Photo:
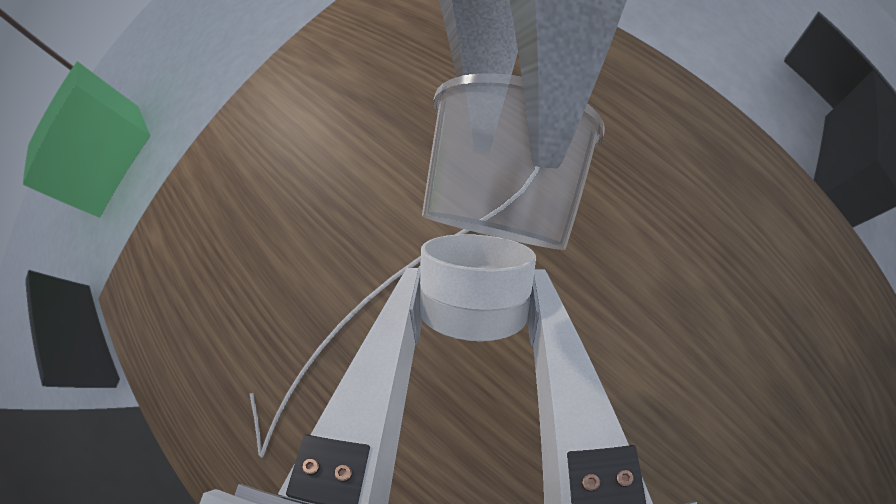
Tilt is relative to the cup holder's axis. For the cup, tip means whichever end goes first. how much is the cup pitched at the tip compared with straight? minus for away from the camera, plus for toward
+17°
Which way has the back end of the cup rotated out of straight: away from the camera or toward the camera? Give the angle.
Away from the camera, 17°
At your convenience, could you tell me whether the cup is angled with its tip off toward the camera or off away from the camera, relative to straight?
Toward
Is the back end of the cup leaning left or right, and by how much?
Right, 9°
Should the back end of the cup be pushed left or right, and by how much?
Left, 9°
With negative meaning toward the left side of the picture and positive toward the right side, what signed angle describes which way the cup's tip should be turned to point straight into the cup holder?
+9°
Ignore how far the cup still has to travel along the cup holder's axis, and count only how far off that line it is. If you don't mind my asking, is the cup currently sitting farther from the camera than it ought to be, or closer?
closer
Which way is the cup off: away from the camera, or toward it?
toward
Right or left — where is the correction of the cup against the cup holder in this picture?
Left
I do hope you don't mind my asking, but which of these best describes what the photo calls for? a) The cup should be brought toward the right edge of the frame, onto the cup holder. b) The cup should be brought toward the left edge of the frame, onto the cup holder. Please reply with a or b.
b
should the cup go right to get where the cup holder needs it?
no
